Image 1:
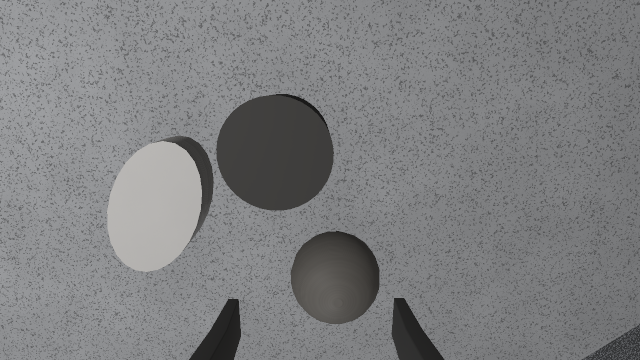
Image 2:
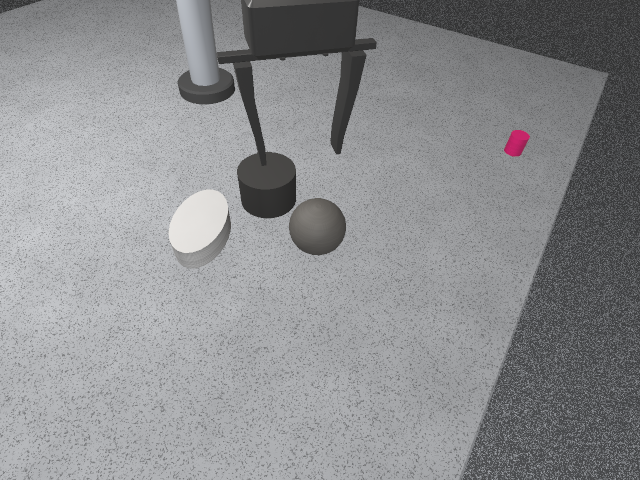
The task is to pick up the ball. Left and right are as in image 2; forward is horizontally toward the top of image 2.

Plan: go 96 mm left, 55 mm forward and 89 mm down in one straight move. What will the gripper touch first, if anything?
The cylinder
